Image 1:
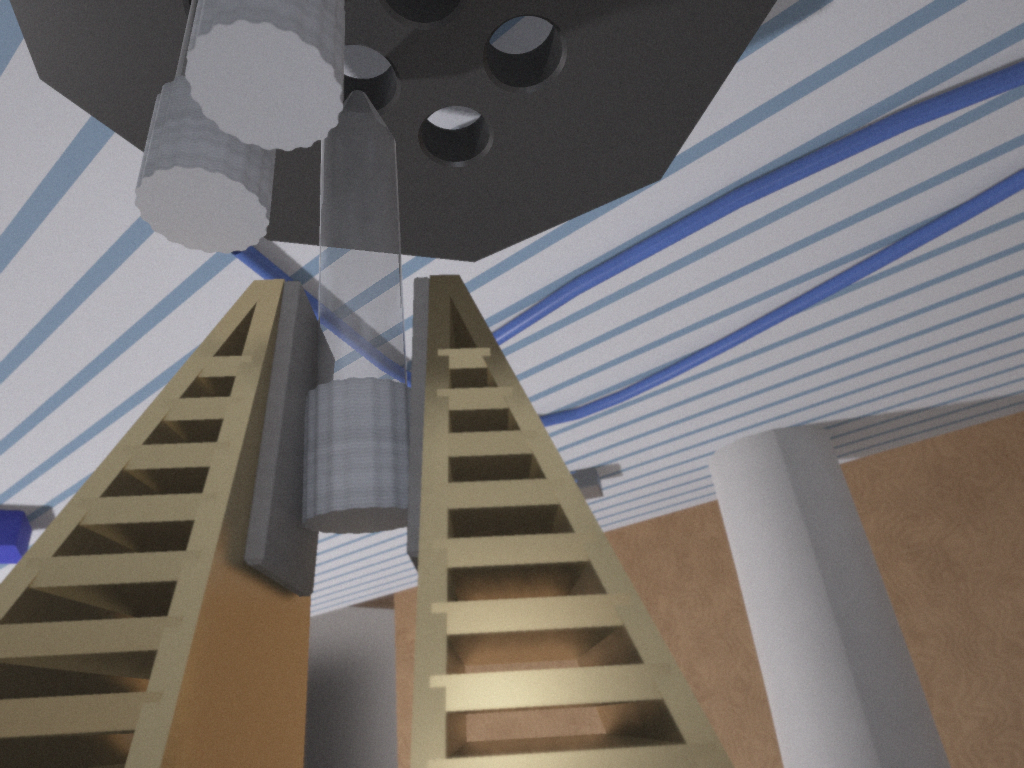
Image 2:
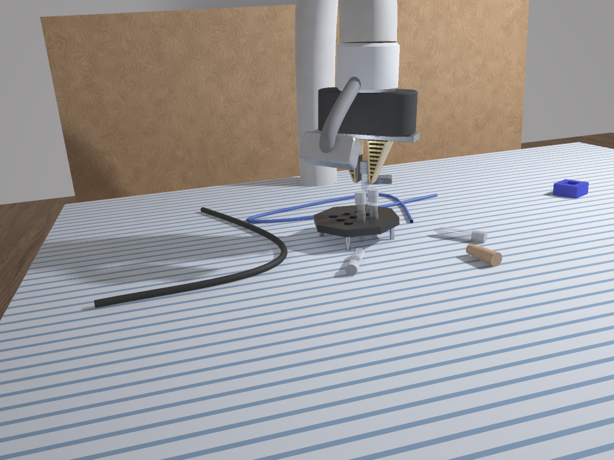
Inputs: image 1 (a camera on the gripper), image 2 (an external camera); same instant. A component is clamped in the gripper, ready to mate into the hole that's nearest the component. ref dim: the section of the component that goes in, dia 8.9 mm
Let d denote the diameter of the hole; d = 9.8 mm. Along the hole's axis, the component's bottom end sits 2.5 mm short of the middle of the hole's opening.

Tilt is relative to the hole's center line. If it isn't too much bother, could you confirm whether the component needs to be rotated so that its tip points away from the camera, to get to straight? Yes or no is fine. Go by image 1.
Yes

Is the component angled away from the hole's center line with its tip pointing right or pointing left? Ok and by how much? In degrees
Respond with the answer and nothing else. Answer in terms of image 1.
left, 0.9°

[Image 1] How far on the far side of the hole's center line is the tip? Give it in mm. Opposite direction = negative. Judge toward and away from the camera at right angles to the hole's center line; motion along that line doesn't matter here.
0

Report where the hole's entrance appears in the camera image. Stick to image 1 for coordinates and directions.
(358,83)

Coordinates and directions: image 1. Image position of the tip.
(358,97)

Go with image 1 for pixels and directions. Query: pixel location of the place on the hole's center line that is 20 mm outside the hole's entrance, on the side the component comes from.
(357,198)

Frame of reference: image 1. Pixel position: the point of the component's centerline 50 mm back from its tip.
(364,478)

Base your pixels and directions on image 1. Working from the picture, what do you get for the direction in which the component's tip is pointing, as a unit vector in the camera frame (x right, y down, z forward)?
[-0.11, -0.91, 0.40]

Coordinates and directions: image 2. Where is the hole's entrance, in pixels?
(365,214)

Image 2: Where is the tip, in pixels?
(365,212)

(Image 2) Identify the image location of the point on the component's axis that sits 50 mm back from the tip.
(365,165)

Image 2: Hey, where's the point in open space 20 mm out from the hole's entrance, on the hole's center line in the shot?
(364,196)

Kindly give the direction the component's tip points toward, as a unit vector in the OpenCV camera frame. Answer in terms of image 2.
[0.03, 0.97, 0.24]

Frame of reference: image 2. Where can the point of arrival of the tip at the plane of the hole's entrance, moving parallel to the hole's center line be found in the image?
(365,214)

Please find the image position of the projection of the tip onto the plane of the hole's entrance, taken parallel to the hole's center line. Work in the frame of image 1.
(358,84)
